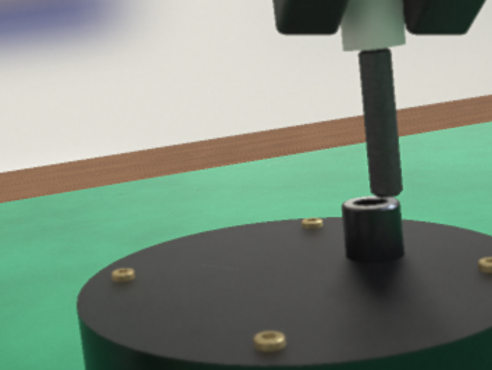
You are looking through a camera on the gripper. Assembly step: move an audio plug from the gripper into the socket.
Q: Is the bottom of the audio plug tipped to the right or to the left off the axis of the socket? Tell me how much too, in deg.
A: 0.0°

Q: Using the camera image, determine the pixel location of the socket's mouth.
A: (370, 202)

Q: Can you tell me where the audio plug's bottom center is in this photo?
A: (387, 195)

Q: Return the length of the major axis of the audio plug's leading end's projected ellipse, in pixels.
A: 23

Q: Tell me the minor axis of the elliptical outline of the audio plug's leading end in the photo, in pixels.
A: 5

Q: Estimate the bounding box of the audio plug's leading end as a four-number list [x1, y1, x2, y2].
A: [375, 192, 398, 198]

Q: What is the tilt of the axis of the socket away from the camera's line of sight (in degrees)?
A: 76.5

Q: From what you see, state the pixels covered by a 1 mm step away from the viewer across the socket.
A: 1.2

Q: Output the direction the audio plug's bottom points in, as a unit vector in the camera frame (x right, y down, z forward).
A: [0.13, 0.98, 0.13]

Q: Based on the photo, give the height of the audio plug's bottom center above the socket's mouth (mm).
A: 1

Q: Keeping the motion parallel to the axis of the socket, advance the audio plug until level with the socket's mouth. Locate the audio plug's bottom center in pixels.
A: (387, 200)

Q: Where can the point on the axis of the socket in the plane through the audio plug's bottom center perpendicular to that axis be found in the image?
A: (369, 197)
